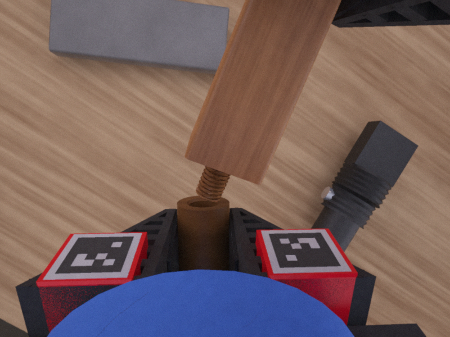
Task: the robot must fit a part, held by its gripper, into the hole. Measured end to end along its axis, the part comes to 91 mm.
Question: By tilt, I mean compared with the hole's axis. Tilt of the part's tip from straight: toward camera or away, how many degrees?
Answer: Away, 12°

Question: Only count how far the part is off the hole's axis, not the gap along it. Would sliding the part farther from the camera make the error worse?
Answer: No

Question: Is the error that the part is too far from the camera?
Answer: No

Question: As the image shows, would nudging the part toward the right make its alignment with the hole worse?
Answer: Yes

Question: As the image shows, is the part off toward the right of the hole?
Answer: Yes

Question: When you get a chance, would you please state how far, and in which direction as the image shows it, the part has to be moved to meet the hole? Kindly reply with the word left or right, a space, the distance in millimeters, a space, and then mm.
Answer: left 1.4 mm

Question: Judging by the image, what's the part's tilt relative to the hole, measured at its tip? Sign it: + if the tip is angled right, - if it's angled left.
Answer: -21°
